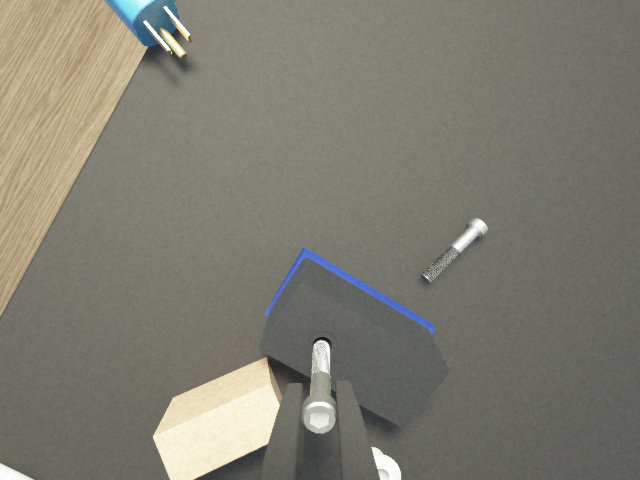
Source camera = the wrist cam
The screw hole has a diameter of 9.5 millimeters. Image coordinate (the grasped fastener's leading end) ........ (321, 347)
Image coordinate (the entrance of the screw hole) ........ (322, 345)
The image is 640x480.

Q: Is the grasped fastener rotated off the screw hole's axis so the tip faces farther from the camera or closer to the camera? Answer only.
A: farther
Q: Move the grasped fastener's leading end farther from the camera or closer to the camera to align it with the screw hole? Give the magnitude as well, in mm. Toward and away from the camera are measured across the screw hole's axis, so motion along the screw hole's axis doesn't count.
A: farther, 0.7 mm
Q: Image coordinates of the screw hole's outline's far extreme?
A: (322, 354)
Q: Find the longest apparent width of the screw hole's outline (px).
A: 20 px
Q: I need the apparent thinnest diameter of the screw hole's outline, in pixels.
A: 17 px
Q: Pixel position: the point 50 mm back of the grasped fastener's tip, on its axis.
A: (319, 417)
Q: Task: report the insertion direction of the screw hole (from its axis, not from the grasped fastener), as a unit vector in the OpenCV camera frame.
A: [0.01, -0.27, 0.96]
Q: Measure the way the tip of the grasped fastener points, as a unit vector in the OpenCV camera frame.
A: [0.02, -0.21, 0.98]
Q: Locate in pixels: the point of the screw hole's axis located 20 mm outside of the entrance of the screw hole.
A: (322, 370)
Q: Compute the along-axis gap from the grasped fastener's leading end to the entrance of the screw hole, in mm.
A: 2.9 mm
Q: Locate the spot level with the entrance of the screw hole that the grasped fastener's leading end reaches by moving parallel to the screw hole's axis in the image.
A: (321, 344)
